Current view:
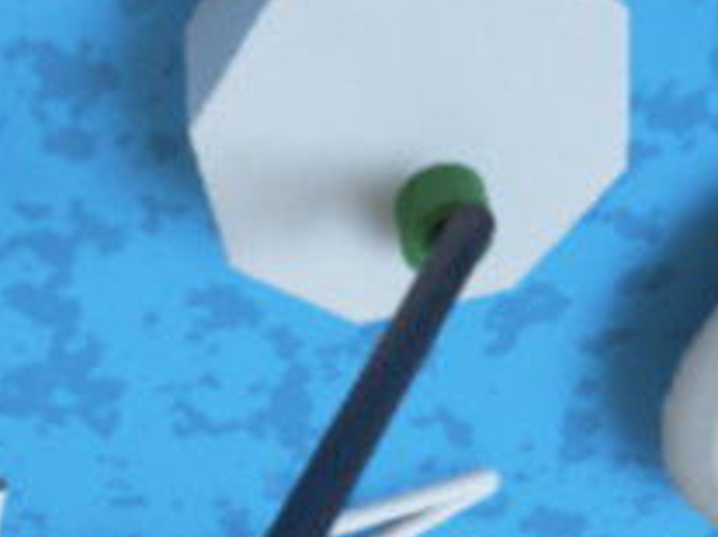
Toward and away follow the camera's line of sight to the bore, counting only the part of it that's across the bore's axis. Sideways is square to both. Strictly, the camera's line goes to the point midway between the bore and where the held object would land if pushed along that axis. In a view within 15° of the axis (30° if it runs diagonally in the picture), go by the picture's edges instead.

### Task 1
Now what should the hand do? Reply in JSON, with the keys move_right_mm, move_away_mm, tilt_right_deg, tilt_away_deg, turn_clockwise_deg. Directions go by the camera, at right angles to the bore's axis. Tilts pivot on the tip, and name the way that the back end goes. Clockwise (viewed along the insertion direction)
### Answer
{"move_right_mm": -4.3, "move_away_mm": 4.9, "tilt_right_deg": 24, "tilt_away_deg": 11, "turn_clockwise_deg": 0}

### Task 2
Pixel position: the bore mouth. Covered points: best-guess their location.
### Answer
[448, 242]

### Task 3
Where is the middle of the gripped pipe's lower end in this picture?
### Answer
[473, 223]

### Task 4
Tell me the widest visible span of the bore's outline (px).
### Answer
53

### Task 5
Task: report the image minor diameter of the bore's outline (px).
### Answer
40

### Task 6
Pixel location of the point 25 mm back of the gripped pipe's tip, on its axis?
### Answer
[419, 319]

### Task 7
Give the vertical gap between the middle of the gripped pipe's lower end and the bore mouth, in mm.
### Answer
3

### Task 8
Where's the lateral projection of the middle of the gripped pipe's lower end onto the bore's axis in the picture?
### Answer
[450, 255]

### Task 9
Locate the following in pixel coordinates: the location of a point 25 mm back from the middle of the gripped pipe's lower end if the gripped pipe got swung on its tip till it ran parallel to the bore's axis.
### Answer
[496, 334]

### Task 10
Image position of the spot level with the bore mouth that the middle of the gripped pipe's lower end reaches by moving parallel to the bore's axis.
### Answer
[470, 209]

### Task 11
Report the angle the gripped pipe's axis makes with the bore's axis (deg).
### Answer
26
